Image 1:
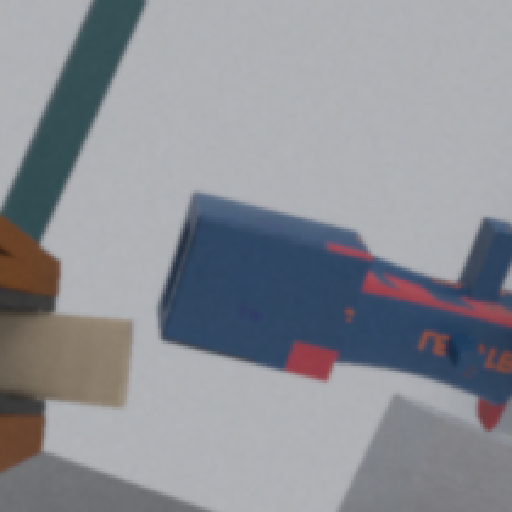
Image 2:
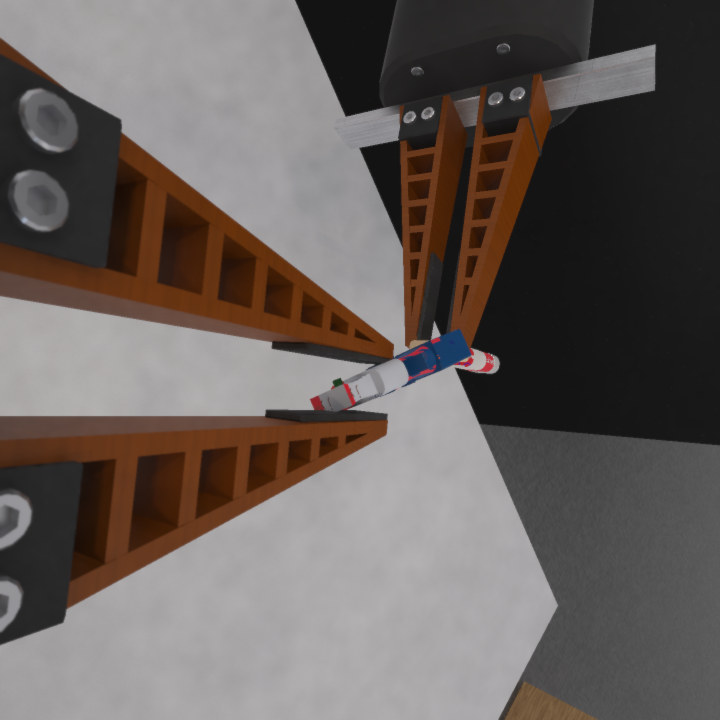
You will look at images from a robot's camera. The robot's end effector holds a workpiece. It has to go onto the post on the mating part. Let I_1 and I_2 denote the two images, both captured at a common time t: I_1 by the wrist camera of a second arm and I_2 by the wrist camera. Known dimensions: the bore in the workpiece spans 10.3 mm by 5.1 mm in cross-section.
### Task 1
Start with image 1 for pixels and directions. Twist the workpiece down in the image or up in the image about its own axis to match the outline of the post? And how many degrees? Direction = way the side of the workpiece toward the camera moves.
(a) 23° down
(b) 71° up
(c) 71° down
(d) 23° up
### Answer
d

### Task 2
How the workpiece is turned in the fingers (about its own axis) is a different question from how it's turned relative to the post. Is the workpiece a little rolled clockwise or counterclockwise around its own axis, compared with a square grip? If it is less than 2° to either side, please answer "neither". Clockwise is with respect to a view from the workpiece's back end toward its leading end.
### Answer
counterclockwise

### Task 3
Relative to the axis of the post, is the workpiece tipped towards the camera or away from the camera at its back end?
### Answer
away

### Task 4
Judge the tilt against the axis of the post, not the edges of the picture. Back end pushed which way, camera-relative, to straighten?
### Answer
Toward the camera.

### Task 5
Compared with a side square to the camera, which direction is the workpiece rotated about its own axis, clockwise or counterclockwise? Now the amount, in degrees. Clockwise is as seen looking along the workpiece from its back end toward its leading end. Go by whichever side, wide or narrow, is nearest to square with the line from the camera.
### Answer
counterclockwise, 18°

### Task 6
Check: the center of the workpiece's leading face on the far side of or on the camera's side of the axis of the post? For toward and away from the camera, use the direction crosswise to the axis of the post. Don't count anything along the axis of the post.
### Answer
far side

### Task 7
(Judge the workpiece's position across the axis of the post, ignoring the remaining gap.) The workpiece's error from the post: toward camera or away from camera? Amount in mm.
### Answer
Away from camera, 1.5 mm.

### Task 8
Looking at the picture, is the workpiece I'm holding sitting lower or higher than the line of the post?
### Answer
higher

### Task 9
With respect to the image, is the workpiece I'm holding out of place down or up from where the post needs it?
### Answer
up

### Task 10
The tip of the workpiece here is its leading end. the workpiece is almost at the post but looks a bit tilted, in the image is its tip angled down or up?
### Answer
its tip is angled up.

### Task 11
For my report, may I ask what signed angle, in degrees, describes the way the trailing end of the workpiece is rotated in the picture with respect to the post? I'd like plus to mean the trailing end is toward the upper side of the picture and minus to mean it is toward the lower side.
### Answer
-9°
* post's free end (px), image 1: [126, 364]
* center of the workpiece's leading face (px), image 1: [176, 264]
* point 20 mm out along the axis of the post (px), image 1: [318, 383]
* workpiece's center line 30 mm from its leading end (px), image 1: [448, 332]
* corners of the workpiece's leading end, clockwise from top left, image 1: [193, 188], [199, 214], [159, 343], [155, 309]
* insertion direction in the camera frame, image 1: [-0.94, -0.08, 0.33]
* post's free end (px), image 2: [422, 346]
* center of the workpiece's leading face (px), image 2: [448, 349]
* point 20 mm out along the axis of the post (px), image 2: [396, 339]
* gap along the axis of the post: 4.2 mm
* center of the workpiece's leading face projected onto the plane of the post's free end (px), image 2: [452, 350]
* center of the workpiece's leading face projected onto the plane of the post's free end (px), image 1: [138, 261]
